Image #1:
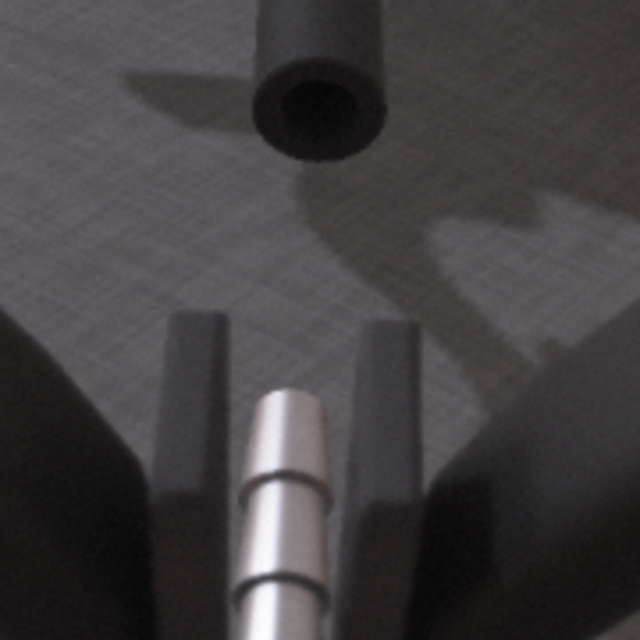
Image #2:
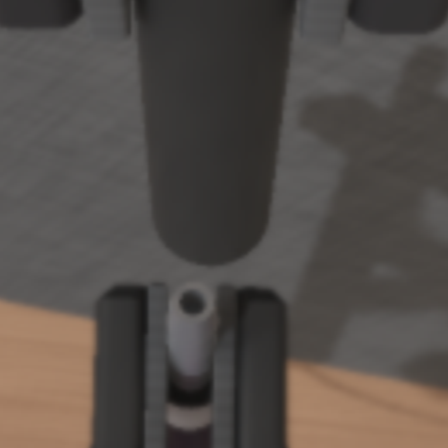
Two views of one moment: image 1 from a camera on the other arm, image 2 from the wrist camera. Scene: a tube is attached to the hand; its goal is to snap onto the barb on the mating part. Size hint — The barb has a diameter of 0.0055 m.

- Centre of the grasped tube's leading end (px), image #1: (319,113)
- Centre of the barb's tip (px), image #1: (290,414)
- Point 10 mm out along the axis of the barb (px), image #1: (295,304)
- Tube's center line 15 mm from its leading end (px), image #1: (319,11)
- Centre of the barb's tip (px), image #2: (193,302)
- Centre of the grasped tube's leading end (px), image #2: (210,211)
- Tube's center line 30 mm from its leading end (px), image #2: (214,52)
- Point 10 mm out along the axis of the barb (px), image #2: (194,274)
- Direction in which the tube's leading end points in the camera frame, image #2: [-0.01, 0.36, 0.93]
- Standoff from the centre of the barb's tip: 30.8 mm
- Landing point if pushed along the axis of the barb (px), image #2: (204,309)
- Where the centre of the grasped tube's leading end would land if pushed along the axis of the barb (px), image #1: (309,406)

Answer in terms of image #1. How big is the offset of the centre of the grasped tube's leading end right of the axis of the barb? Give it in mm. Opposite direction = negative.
1.1

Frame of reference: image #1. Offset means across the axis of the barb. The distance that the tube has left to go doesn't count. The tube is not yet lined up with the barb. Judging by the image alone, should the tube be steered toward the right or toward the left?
Toward the left

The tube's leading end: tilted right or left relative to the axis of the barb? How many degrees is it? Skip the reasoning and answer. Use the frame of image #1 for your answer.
Right, 0.9°

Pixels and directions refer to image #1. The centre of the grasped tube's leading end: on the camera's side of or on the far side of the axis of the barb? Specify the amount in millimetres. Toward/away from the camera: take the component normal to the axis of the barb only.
Camera's side, 0.7 mm

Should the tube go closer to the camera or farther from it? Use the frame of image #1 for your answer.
Farther

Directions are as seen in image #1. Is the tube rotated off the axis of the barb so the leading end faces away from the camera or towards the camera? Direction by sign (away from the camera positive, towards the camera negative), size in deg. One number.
-0.9

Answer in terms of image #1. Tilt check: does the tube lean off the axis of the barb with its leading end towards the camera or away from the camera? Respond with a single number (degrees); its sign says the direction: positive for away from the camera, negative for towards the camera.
-0.9

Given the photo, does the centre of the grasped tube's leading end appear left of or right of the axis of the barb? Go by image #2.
Right

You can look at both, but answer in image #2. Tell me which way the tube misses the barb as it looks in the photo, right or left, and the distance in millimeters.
Right, 1.1 millimeters
